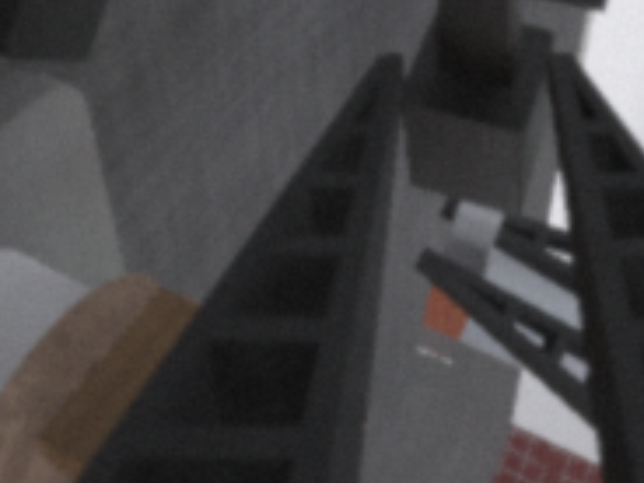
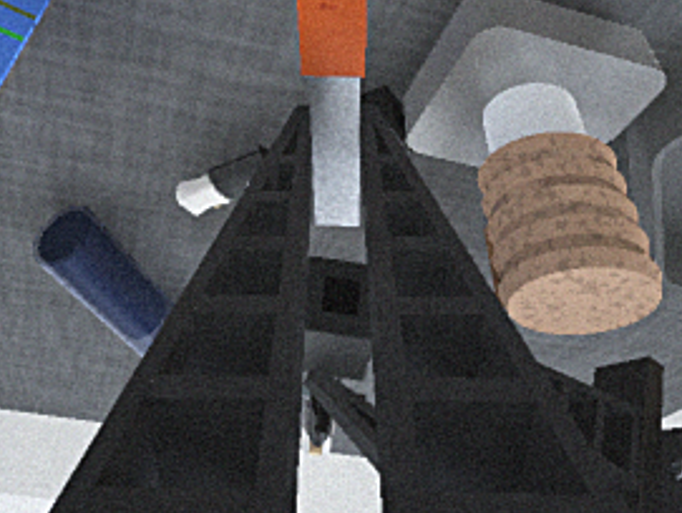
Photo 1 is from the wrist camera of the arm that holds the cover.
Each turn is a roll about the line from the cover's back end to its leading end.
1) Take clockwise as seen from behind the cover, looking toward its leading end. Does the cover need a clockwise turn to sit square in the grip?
no

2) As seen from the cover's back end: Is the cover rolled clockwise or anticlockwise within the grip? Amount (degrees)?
17.8° clockwise

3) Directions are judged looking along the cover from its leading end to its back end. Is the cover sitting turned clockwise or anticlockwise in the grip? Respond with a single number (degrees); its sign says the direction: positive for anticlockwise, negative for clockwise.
17.8

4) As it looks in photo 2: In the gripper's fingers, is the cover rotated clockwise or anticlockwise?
anticlockwise
